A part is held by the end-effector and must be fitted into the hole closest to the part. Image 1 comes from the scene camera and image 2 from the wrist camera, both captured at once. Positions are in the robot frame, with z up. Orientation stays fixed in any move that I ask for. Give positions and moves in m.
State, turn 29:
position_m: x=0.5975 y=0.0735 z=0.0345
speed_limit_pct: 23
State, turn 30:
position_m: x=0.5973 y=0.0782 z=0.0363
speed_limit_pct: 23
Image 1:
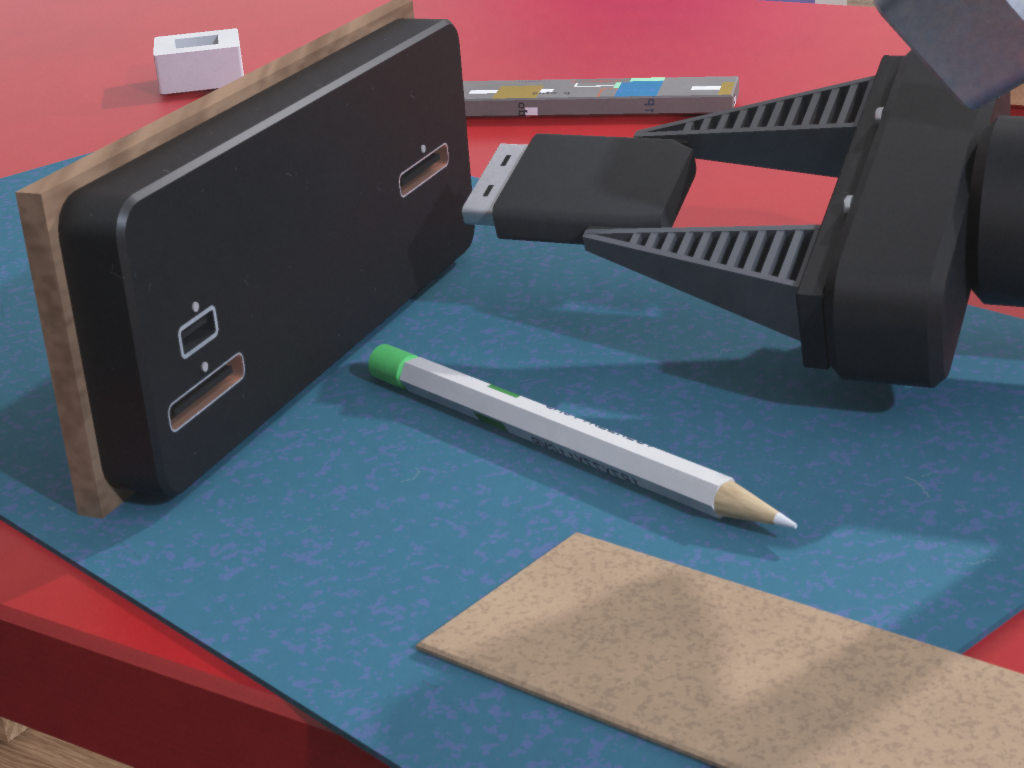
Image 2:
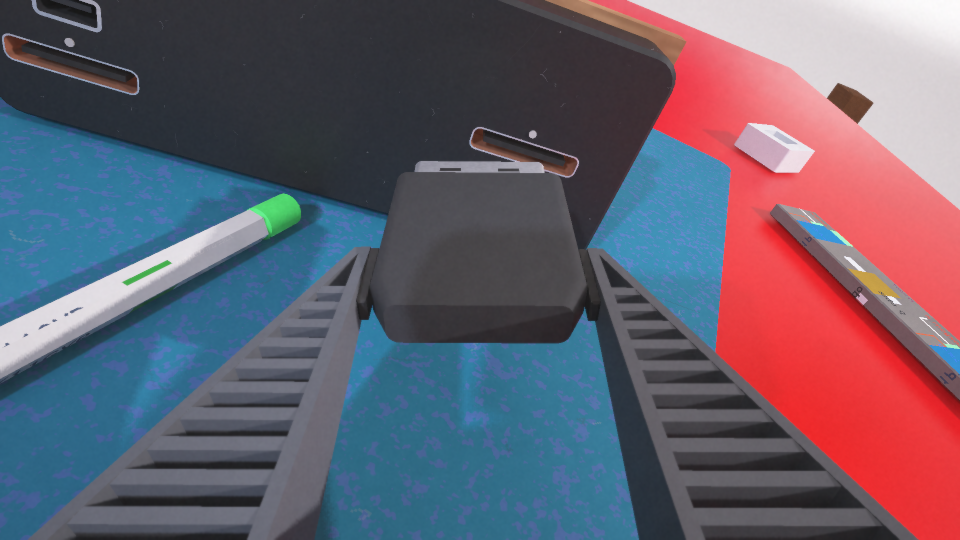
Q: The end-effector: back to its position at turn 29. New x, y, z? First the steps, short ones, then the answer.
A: Now at x=0.5973 y=0.0782 z=0.0363
Move by x=0.0002 y=-0.0047 z=-0.0018
x: 0.5973 + 0.0002 = 0.5975
y: 0.0782 - 0.0047 = 0.0735
z: 0.0363 - 0.0018 = 0.0345
Answer: x=0.5975 y=0.0735 z=0.0345

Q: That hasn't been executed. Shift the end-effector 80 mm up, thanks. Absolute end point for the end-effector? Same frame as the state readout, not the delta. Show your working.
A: Now at x=0.5973 y=0.0782 z=0.0363
Move by x=0.0000 y=0.0000 z=0.0800
x: 0.5973 + 0.0000 = 0.5973
y: 0.0782 + 0.0000 = 0.0782
z: 0.0363 + 0.0800 = 0.1163
Answer: x=0.5973 y=0.0782 z=0.1163
